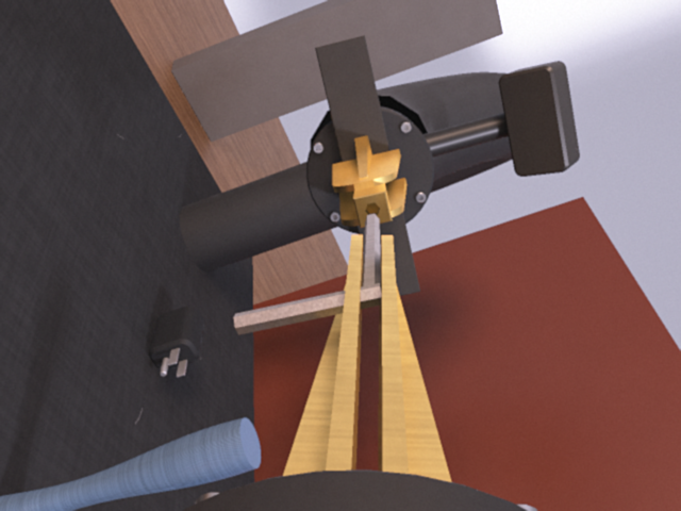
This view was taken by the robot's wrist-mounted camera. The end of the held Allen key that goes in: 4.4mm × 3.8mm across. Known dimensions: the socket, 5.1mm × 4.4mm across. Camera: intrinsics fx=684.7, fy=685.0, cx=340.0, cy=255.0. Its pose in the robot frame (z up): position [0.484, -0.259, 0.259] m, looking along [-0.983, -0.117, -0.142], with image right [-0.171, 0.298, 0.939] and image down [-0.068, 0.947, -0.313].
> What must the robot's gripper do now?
It's lined up and straight, so slide it straight in.
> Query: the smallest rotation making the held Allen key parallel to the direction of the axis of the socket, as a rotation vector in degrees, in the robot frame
[0, 0, 0]
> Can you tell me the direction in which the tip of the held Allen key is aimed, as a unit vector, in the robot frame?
[-0.95, -0.33, -0.02]
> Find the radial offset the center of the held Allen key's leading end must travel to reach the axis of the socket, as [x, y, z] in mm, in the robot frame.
[-0.1, 0.2, 0.0]
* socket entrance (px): x=372, y=209
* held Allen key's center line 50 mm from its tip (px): x=371, y=260
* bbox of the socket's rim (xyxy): [365, 202, 379, 216]
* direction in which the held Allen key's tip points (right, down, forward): [0.05, -0.24, 0.97]
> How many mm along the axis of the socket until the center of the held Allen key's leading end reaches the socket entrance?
Hard to tell when looking along the axis: about 1 to 25 mm. A side view would settle it.
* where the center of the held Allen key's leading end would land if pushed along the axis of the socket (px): x=372, y=208
